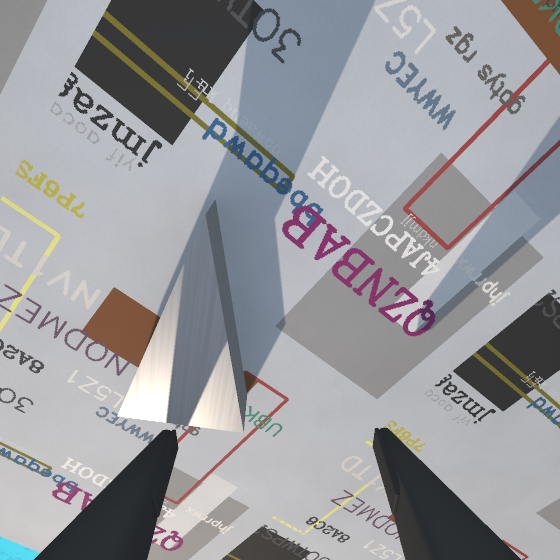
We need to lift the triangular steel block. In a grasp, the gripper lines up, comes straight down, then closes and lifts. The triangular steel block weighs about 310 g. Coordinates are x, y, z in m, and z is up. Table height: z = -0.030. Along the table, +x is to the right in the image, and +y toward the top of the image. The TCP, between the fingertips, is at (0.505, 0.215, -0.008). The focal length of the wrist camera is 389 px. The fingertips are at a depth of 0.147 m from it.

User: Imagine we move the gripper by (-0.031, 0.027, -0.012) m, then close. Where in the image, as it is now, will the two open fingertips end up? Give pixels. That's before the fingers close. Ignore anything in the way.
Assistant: (95, 361) and (291, 359)

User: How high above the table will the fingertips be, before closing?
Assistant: 0.010 m

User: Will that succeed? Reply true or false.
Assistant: true

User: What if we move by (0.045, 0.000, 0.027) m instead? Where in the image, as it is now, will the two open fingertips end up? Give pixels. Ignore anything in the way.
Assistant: (302, 502) and (534, 500)
